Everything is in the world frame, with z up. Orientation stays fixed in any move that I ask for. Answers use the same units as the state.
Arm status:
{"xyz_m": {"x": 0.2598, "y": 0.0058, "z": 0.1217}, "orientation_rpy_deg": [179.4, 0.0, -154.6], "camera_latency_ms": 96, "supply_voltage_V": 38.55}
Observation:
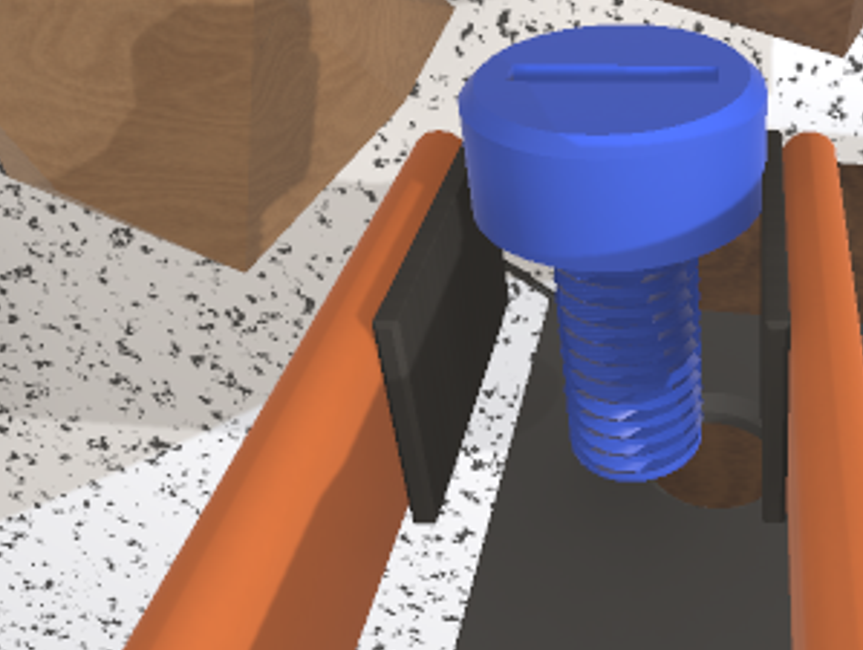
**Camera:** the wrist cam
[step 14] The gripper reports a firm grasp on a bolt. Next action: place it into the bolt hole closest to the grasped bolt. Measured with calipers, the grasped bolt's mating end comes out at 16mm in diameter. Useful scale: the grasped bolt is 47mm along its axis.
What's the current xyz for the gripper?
{"x": 0.2598, "y": 0.0058, "z": 0.1217}
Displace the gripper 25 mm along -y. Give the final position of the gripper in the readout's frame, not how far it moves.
{"x": 0.2598, "y": -0.0192, "z": 0.1217}
